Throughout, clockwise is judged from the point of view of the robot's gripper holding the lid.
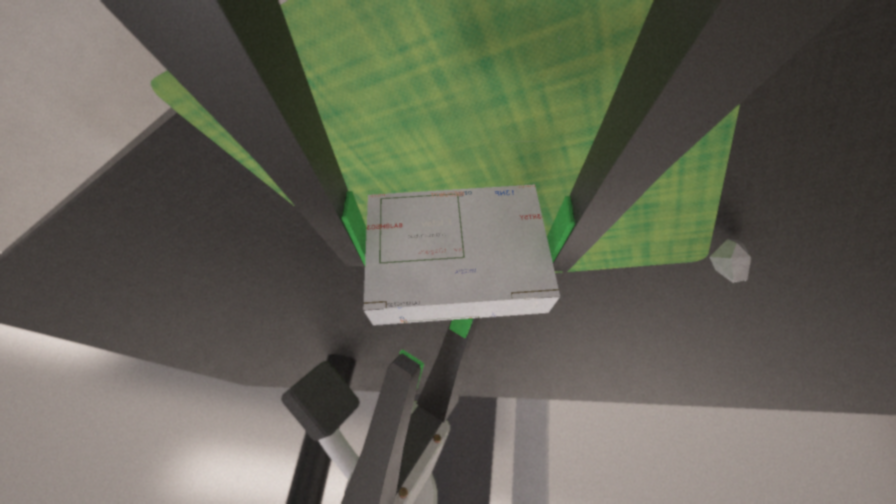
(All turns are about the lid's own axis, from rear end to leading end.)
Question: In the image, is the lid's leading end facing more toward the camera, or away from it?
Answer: Away
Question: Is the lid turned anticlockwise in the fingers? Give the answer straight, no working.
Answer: Yes
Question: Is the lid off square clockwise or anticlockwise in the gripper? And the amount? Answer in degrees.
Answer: Anticlockwise, 6 deg
